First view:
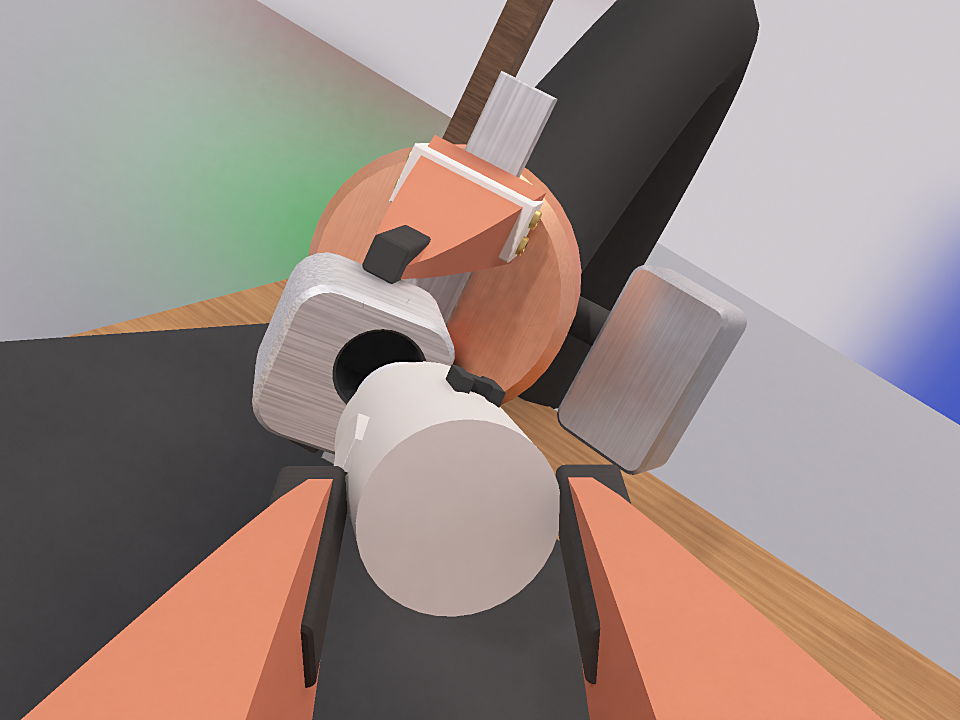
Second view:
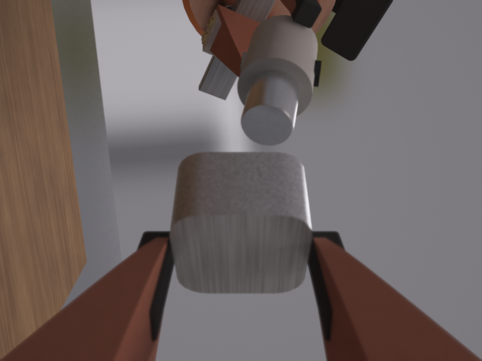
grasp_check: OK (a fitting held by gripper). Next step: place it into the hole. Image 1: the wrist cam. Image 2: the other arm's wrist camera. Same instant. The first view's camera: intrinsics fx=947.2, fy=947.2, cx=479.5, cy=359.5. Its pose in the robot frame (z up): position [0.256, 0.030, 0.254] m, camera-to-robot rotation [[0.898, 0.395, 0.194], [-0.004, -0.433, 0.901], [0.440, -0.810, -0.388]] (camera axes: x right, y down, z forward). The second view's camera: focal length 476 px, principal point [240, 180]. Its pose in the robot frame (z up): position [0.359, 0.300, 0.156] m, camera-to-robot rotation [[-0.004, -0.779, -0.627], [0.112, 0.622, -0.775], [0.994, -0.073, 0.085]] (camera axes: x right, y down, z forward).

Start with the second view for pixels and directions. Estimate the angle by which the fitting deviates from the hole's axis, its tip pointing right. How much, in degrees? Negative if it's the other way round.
-10
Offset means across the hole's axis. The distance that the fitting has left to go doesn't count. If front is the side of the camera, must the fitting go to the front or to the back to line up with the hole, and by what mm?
To the front, 1 mm.
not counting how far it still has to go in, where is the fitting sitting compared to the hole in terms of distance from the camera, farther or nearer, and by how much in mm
farther, 1 mm
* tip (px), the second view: [266, 126]
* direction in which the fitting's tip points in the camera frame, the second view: [-0.17, 0.70, -0.69]
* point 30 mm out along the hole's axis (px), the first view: [394, 444]
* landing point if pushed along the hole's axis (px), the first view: [388, 353]
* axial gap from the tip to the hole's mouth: 25 mm
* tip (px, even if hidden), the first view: [400, 408]
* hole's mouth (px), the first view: [380, 373]
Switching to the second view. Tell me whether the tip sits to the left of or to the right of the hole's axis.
right
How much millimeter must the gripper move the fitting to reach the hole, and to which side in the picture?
5 mm to the left
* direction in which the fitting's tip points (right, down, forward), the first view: [-0.23, -0.23, 0.95]
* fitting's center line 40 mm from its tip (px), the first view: [446, 493]
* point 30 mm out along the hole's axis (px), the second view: [251, 115]
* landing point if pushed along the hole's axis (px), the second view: [270, 184]
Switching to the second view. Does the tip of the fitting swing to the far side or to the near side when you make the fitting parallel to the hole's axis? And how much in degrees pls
far side, 2 degrees
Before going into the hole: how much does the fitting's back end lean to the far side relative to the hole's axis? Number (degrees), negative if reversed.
2
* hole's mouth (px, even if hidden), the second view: [253, 183]
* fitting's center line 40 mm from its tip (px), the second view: [281, 59]
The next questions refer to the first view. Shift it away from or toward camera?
Away
